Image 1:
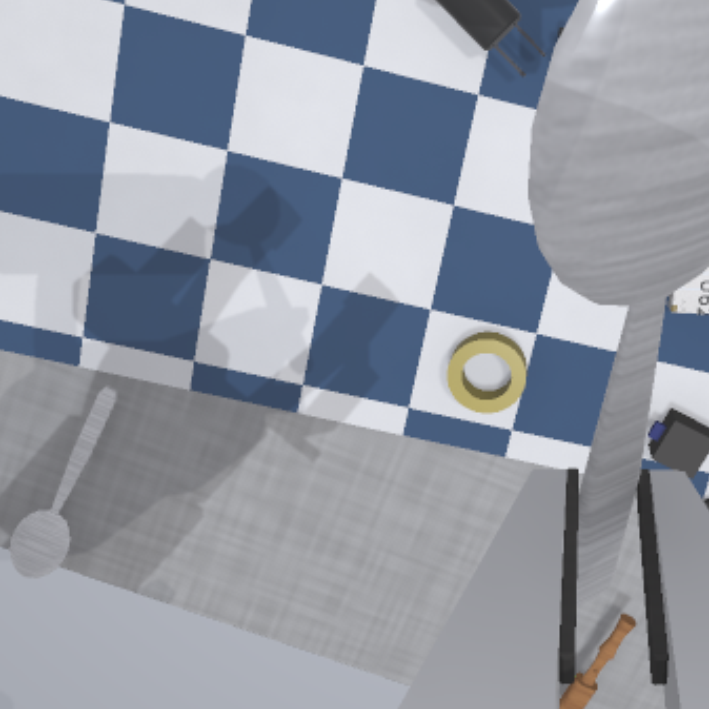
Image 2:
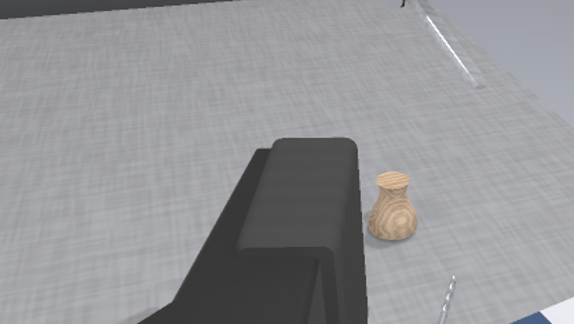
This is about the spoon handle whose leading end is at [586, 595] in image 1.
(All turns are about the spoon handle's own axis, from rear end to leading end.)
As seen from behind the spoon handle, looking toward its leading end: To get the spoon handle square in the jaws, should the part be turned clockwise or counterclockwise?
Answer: clockwise

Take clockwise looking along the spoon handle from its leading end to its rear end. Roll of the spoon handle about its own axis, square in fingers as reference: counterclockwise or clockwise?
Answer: clockwise

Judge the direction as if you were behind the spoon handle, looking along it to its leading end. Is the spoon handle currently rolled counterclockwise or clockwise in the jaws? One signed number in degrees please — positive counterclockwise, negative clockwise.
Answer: +28

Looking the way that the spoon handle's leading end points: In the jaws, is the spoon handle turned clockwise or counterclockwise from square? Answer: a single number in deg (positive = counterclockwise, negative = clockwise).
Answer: +28
